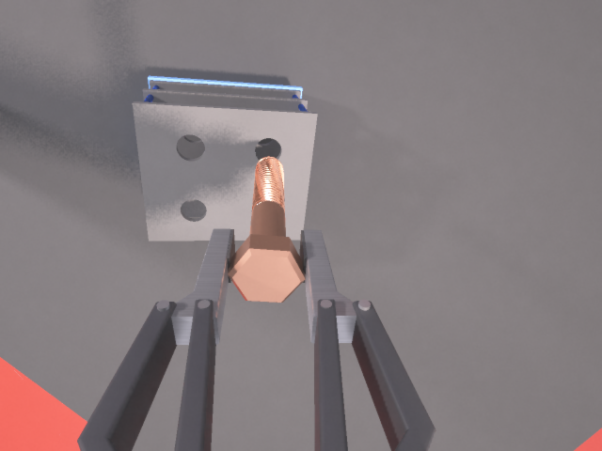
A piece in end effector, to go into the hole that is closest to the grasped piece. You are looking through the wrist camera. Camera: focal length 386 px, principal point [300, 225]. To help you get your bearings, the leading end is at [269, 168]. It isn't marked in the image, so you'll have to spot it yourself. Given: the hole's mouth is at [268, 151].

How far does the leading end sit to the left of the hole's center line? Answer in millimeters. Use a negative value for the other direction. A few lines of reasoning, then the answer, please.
Leading end at [269, 168], hole at [268, 151]
Gap along the axis ≈ 34.7 mm
Pushed straight in, it lands at [265, 151]
Its miss has a component of 3.3 px left
Scale that way ≈ 1.26 px/mm
Offset = 3.3 / 1.26 = 2.6 mm
So: 2.6
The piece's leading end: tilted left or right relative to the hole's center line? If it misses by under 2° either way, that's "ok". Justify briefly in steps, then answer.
Leading end at [269, 168]
50 mm back along its center line: [268, 203]
If it were straight, that would be at [277, 201]
The difference has a component of 9.2 px left
At about 1.64 px/mm, that's 9.2 / 1.64 = 5.6 mm
Its tail end leans asin(5.6 / 50) = 6° that way, so its leading end points right
So: Right
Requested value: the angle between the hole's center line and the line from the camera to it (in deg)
21
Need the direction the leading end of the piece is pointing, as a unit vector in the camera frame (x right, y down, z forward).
[-0.06, -0.54, 0.84]
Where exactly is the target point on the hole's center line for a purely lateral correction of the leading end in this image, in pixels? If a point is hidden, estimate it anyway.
[273, 168]
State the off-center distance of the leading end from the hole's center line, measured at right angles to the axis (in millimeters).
2.6
